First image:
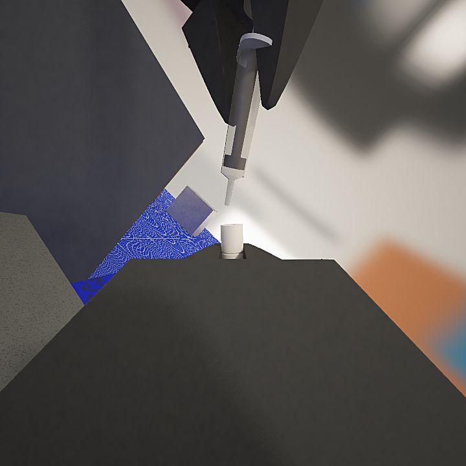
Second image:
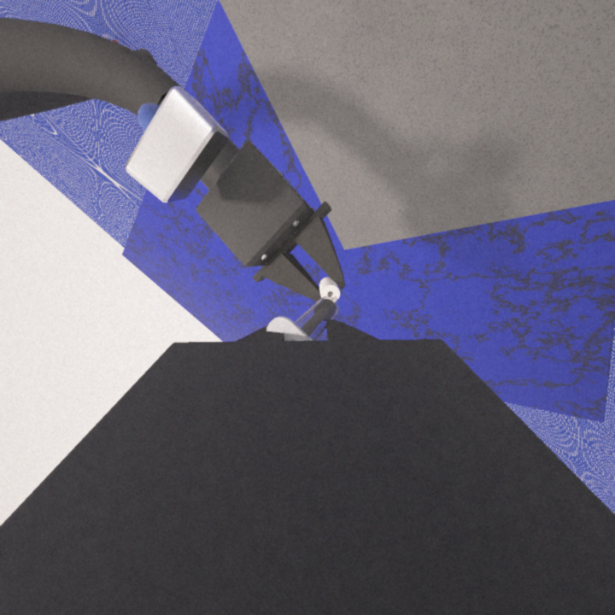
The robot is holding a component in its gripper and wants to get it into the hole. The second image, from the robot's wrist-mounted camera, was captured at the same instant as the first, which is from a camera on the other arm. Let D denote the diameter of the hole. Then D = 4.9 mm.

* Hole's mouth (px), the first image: (231, 224)
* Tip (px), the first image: (226, 205)
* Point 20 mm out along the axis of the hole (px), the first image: (230, 192)
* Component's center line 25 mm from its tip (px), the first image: (234, 162)
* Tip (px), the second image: (335, 298)
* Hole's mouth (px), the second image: (330, 294)
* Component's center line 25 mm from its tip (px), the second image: (325, 309)
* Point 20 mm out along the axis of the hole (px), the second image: (333, 304)
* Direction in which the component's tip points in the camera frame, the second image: [0.36, -0.31, 0.88]
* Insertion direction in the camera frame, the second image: [0.00, -0.38, 0.92]
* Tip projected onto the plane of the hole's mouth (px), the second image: (333, 292)
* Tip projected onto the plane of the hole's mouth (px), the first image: (227, 224)
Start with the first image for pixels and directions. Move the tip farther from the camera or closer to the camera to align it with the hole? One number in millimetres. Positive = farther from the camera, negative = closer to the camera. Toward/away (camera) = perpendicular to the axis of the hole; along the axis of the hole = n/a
-1.0
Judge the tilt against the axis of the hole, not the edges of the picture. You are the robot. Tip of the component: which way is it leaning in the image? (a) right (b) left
b
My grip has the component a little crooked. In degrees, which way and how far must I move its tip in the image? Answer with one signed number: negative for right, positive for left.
-12°
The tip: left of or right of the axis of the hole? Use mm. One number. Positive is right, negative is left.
-2.6
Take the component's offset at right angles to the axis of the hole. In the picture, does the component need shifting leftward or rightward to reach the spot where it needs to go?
It needs shifting rightward.
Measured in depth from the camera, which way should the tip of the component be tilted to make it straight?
Toward the camera
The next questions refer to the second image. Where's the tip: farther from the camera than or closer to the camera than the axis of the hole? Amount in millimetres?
0.3 mm closer
